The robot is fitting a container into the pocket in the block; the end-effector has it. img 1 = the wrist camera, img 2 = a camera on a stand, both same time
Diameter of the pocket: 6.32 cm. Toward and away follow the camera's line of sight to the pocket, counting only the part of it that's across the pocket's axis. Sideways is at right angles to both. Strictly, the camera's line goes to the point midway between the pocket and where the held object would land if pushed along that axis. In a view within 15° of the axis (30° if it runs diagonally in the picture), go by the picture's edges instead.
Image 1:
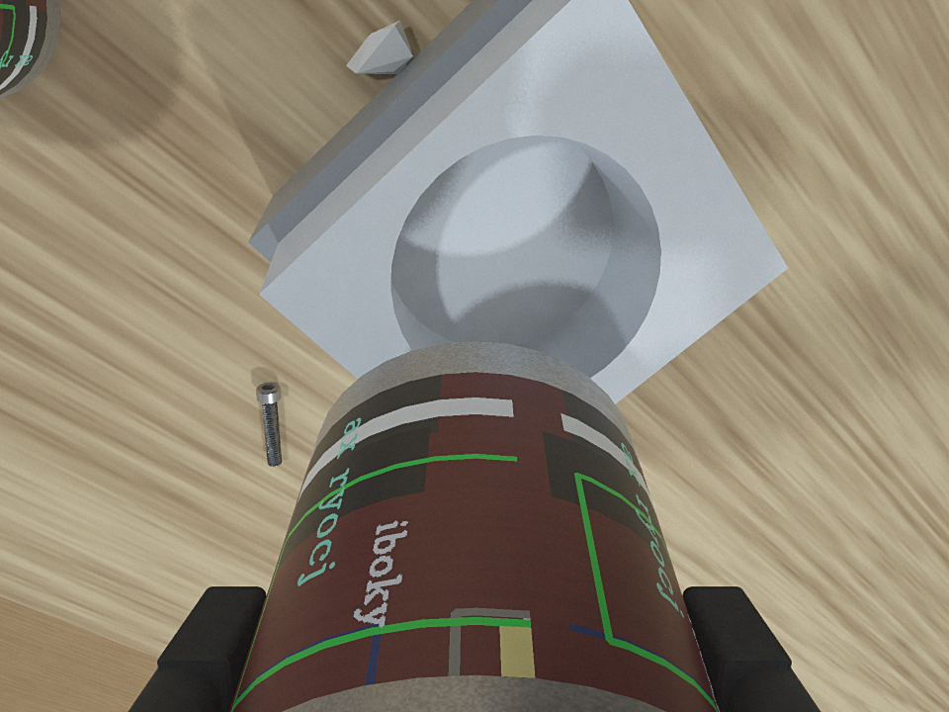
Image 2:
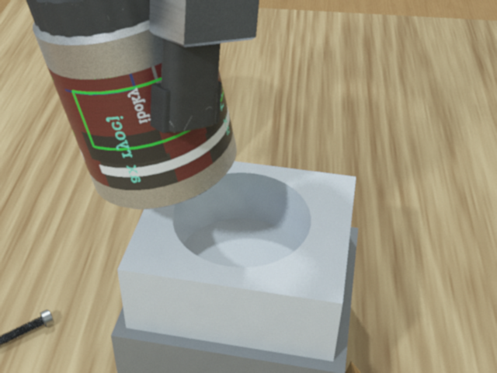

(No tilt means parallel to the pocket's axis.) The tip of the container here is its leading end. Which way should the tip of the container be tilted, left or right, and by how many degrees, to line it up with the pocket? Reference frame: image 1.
Left, 12 degrees

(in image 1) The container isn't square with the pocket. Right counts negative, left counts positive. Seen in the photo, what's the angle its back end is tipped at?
12°

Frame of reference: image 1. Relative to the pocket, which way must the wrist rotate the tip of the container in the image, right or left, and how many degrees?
Left, 12 degrees

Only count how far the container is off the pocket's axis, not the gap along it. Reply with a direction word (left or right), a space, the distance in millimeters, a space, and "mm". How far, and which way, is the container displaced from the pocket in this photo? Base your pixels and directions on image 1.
left 27.5 mm

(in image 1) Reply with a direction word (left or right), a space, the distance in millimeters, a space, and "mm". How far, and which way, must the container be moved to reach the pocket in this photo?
right 27.5 mm

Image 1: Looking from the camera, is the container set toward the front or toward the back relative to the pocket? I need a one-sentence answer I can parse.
It is set toward the back.

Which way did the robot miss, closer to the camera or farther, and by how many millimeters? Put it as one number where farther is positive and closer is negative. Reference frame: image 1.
+17.5 mm

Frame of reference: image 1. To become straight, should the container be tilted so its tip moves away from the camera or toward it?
It should be tilted so its tip moves away from the camera.
